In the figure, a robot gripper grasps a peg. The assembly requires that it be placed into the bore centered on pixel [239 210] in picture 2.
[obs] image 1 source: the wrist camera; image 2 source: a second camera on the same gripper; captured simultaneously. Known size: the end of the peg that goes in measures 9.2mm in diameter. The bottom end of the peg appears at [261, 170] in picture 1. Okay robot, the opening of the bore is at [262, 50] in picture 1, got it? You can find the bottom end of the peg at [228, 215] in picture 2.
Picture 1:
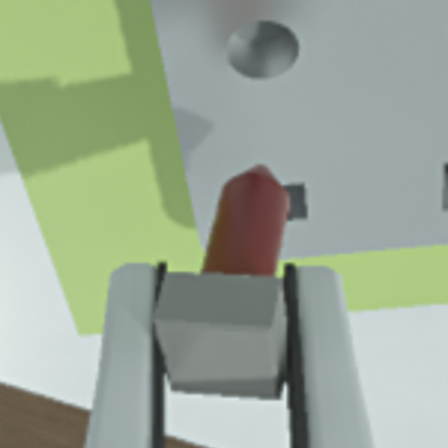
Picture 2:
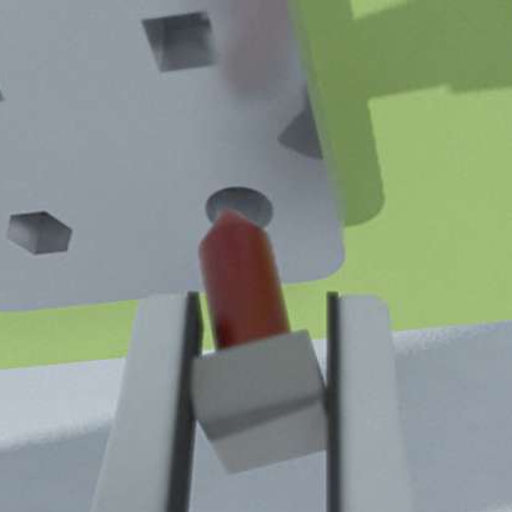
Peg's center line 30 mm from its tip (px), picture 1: [221, 347]
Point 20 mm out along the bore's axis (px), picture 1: [270, 156]
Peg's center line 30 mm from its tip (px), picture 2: [268, 415]
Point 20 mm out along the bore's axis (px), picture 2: [232, 325]
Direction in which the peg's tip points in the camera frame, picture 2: [-0.20, -0.81, 0.55]
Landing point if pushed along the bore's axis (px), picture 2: [232, 152]
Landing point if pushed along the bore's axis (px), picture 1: [257, 114]

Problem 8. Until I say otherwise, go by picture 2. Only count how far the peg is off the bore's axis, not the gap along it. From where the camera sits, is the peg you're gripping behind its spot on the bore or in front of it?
In front

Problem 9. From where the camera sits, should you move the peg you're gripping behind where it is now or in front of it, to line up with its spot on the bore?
Behind
